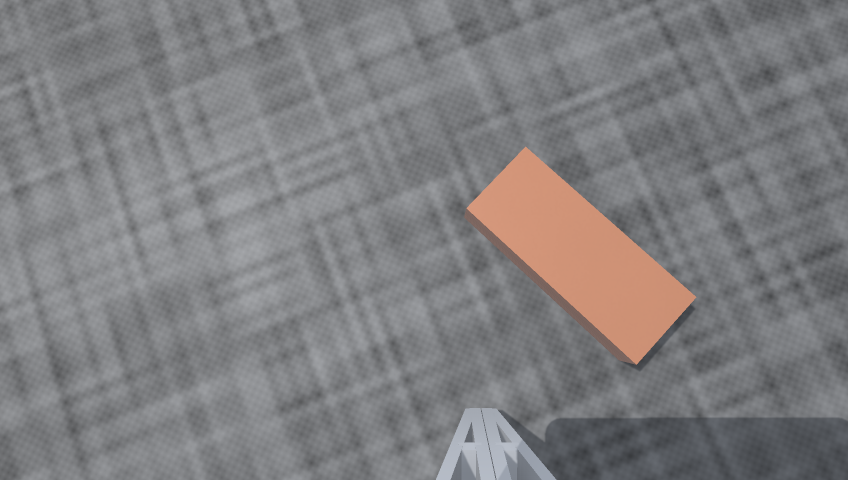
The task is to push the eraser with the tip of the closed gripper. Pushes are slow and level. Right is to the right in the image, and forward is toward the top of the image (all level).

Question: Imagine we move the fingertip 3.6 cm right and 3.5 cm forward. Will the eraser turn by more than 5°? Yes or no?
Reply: Yes

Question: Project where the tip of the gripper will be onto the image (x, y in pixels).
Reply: (618, 280)

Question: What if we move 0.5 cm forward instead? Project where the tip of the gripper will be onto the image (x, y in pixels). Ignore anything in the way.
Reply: (480, 398)
